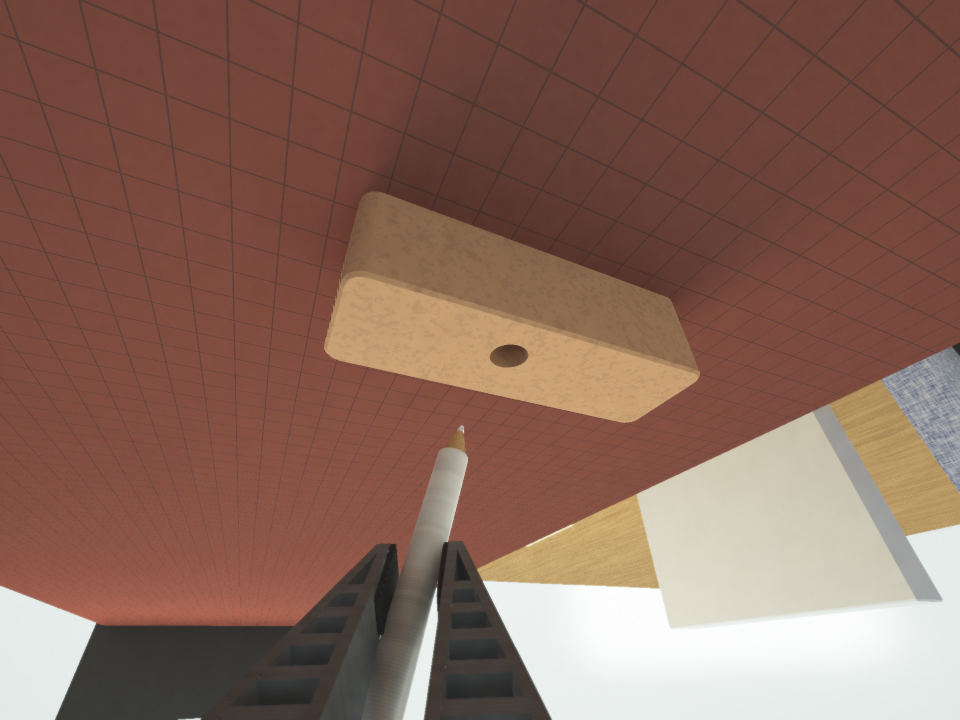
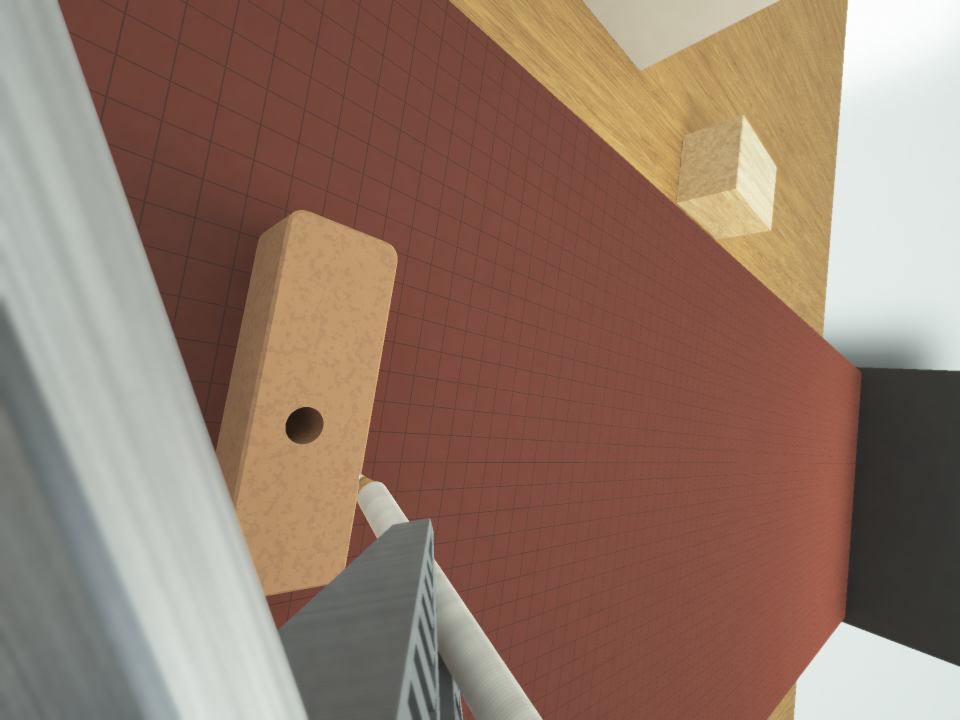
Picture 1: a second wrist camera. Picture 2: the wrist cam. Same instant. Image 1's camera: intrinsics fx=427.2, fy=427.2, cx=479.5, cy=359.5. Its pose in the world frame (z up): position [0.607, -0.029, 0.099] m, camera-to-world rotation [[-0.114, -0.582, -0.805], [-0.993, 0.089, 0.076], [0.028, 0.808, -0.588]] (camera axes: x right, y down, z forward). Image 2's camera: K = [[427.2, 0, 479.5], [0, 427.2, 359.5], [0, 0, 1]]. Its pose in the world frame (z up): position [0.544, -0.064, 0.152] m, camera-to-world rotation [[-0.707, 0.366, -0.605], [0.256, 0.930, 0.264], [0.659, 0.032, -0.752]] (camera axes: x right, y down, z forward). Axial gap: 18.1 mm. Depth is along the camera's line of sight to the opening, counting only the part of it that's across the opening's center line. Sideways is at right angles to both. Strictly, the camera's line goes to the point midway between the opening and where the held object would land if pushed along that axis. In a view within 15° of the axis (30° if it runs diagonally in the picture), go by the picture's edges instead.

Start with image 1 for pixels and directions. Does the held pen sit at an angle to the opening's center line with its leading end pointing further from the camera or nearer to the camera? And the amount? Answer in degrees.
Further, 12 degrees

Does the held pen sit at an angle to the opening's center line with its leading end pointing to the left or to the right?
Right

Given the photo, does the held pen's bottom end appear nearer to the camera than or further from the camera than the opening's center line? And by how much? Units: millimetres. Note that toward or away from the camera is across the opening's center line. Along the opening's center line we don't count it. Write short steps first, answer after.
Image 1: leading end at (461, 425), opening at (508, 356)
Image 2: leading end at (360, 475), opening at (305, 425)
Let g be the gap along the axis, d the offset away from image 1's camera, and s the offset to the right in image 1
s ≈ -13.2 mm
In image 1 it looks 16.7 mm out along the axis: 0.81 g + 0.59 d + 0.04 s = 16.7
In image 2 it looks 6.2 mm across the axis (down is positive): -0.7 d - 0.71 s = 6.2
Solving: g = 18.0 mm, d = 4.5 mm
Answer: Further, 4.5 mm
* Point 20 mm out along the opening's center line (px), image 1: (514, 422)
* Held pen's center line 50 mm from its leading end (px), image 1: (397, 653)
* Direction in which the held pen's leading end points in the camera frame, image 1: [0.19, -0.67, 0.72]
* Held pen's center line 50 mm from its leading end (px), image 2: (450, 624)
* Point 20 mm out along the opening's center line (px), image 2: (333, 437)
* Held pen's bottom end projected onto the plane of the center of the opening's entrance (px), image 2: (332, 461)
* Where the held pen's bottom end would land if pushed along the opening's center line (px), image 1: (461, 367)
